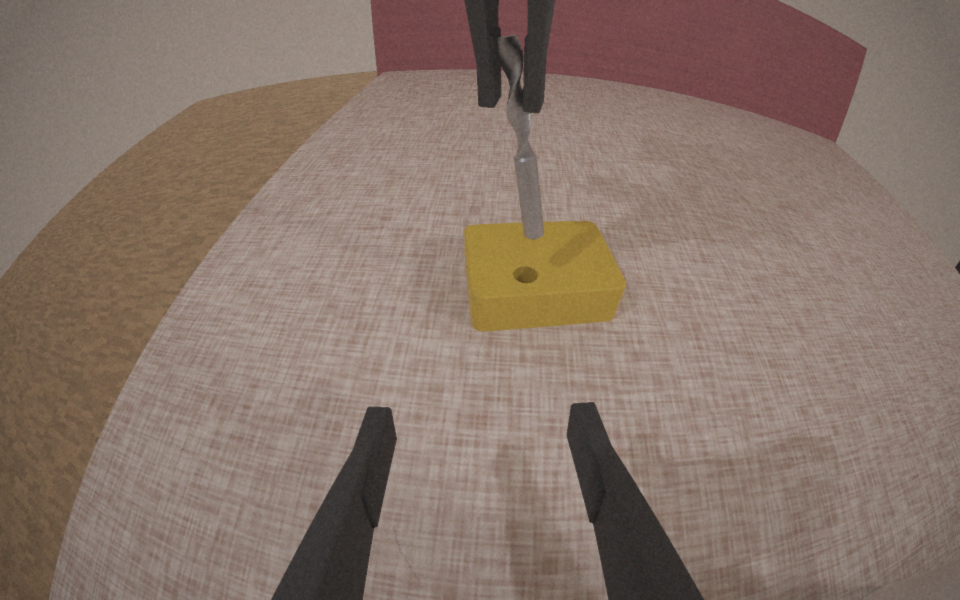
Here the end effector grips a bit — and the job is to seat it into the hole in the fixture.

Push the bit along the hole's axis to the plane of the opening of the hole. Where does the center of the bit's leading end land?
(529, 275)
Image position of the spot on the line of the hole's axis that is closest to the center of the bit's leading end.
(530, 233)
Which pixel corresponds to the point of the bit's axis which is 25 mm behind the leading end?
(528, 183)
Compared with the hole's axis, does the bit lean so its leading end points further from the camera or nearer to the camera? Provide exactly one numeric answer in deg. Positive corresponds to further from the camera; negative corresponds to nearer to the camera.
-1
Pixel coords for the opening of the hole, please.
(525, 273)
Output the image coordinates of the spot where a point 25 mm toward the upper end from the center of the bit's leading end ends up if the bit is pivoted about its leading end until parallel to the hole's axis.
(540, 184)
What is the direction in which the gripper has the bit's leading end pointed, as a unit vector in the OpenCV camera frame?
[0.17, 0.72, 0.68]
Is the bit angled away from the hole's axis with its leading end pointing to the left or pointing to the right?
Right
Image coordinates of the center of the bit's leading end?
(534, 234)
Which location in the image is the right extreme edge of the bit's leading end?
(542, 234)
